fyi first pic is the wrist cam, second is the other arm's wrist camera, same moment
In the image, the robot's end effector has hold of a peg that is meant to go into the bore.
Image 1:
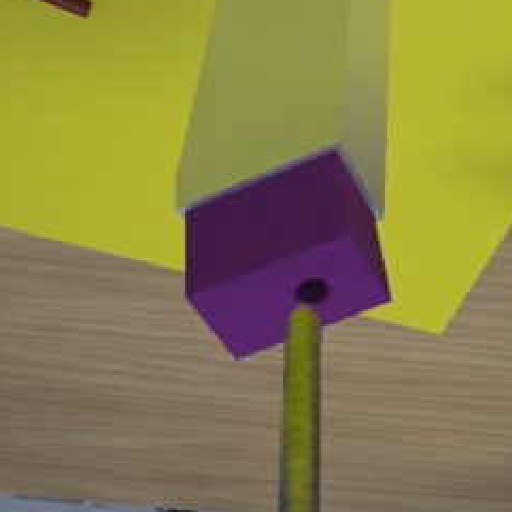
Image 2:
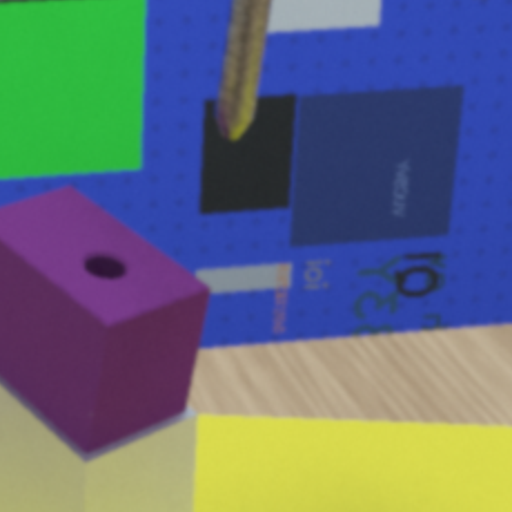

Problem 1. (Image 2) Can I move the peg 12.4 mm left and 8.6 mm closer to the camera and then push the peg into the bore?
Not yet. Swing the peg's tail end 2 degrees right and 5 degrees closer to the camera, pivoting on its tip. Then make that move, and push it straight in.
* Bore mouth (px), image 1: (313, 293)
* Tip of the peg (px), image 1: (303, 309)
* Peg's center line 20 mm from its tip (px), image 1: (300, 432)
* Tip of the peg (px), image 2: (230, 136)
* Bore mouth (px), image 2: (105, 264)
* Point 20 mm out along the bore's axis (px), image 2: (128, 127)
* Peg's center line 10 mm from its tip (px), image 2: (242, 61)
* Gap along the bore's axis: 16.9 mm
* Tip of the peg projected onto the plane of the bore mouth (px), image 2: (207, 248)
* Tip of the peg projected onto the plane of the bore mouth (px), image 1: (293, 224)
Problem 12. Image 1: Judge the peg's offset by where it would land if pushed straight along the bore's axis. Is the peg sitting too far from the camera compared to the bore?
No
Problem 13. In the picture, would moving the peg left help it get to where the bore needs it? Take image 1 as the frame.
No
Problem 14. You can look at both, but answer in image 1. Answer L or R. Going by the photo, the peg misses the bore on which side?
L
